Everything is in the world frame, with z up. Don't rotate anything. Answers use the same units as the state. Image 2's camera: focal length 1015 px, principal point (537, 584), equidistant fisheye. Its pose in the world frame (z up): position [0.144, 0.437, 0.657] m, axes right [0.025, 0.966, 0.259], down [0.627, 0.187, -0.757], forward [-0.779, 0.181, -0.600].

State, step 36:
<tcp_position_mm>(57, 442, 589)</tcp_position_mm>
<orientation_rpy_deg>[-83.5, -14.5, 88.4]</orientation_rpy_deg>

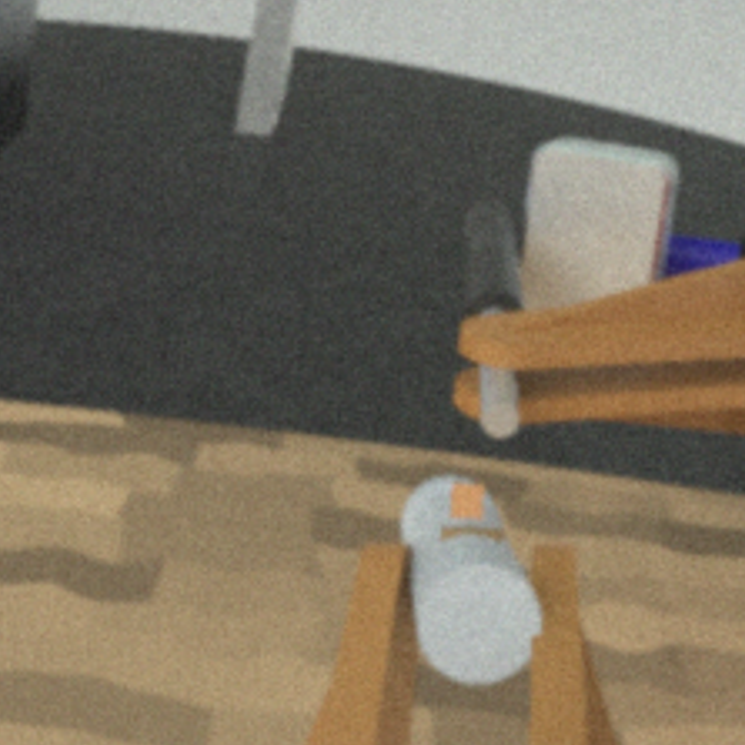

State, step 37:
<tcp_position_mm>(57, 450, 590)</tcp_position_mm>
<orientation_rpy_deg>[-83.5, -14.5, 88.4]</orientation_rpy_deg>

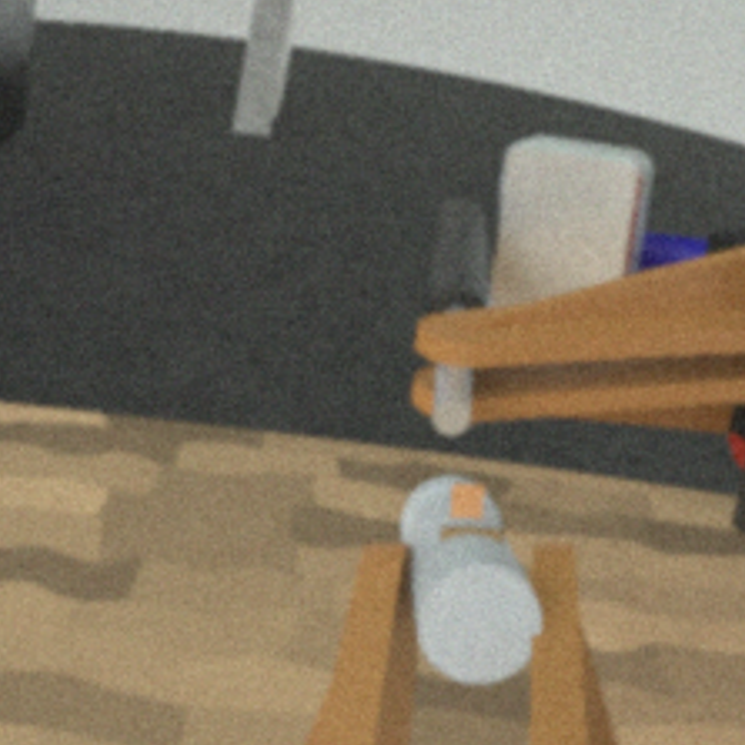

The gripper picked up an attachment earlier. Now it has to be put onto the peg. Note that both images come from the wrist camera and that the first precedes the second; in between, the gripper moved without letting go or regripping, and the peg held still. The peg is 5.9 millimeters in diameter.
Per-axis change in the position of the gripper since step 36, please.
(0, 8, 1)
